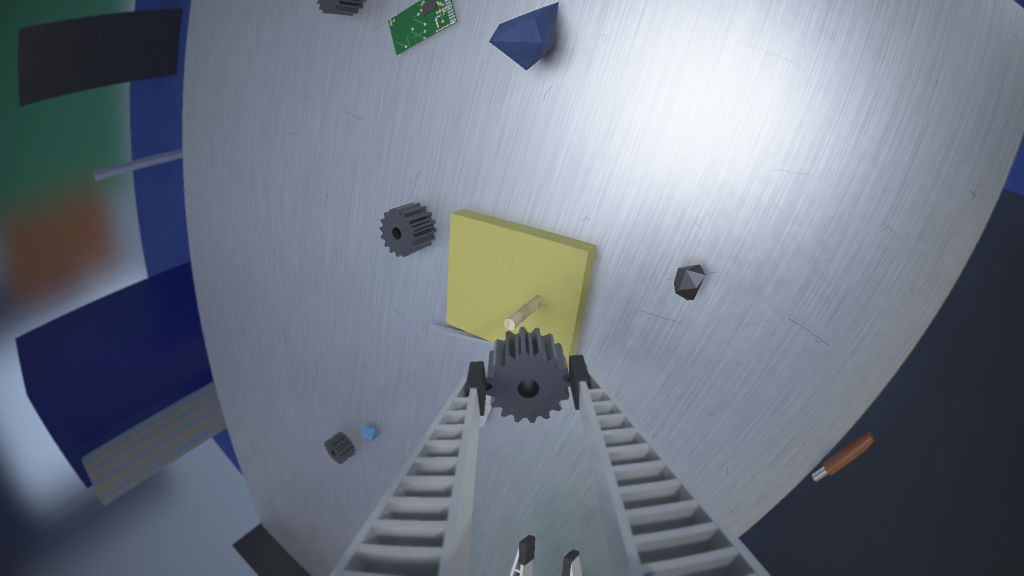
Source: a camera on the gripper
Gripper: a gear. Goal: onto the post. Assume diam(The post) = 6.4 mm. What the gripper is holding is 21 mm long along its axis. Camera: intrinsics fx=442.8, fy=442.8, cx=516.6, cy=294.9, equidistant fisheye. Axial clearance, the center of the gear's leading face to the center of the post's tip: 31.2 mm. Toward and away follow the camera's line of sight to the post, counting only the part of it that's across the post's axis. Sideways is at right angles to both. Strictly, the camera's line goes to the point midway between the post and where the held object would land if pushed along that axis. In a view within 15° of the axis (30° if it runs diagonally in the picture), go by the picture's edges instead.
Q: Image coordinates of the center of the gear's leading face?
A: [526, 361]

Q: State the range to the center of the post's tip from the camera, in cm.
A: 22.2 cm

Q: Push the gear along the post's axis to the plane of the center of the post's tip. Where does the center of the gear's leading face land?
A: [557, 330]

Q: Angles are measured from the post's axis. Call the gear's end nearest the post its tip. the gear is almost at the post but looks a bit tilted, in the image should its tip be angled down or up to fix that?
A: its tip should be angled down.

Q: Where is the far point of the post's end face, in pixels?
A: [505, 327]

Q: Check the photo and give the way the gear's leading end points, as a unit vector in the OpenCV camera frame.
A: [-0.01, -0.34, 0.94]

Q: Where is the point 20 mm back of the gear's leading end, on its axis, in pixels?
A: [528, 386]

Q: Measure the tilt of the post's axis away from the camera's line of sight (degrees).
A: 40 degrees

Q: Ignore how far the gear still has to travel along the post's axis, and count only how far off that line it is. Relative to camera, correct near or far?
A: Far

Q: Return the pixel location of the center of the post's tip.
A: [509, 324]

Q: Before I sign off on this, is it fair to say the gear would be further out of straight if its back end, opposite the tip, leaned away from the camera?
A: No

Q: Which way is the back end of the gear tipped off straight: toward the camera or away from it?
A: The back end is tipped toward the camera.

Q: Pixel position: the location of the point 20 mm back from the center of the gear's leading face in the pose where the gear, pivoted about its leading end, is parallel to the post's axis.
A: [501, 385]

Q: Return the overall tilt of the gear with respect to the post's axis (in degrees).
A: 30 degrees
